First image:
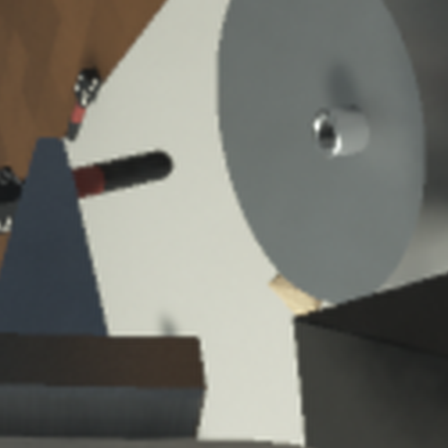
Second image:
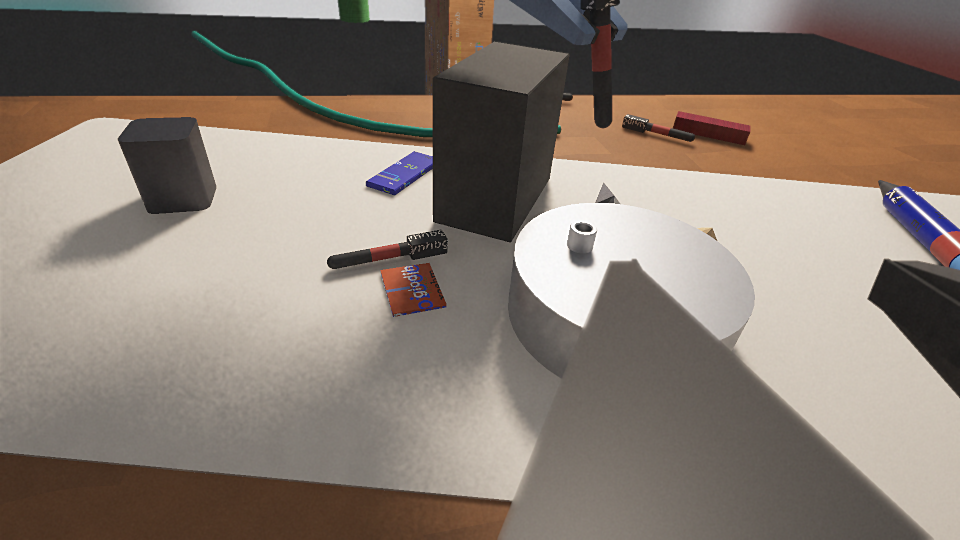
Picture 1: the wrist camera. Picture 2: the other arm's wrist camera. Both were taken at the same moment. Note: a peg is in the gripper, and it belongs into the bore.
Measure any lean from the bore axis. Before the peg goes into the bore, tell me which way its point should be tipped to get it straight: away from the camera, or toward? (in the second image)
Away

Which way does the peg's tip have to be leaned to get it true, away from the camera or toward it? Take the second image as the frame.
Away

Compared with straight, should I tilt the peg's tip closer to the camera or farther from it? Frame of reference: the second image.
Farther from the camera.

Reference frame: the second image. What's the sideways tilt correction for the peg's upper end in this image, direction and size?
Right, 13.8°

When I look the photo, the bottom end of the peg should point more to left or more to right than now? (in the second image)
left

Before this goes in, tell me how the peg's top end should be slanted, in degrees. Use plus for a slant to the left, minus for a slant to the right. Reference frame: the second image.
-13.8°

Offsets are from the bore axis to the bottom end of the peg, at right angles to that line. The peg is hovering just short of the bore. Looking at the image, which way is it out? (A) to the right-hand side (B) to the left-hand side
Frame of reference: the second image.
B
